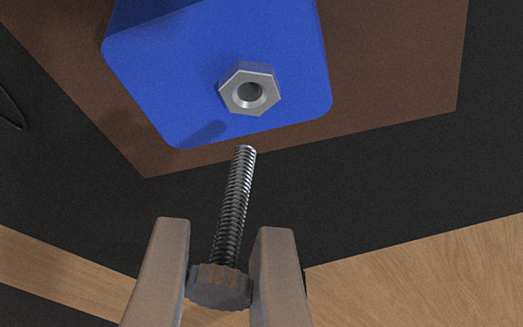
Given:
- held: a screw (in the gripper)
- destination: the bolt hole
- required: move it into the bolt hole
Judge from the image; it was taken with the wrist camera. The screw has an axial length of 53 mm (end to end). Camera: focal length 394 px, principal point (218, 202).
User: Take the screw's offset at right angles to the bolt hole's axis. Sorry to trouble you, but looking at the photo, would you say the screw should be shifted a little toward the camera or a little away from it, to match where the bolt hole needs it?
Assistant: toward
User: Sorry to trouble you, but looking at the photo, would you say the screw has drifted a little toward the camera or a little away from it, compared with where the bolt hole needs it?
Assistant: away
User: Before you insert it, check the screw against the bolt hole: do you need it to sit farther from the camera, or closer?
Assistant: Closer
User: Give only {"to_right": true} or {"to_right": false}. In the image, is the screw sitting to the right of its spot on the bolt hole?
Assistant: {"to_right": false}
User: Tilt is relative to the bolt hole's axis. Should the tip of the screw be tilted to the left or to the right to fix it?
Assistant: The tip should be tilted to the left.
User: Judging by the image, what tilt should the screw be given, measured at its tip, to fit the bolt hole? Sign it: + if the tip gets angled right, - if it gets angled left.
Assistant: -8°
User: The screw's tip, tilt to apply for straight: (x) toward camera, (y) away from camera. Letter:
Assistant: x
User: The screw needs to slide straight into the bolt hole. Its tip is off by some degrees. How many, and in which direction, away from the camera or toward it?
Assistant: 2 degrees, away from the camera.
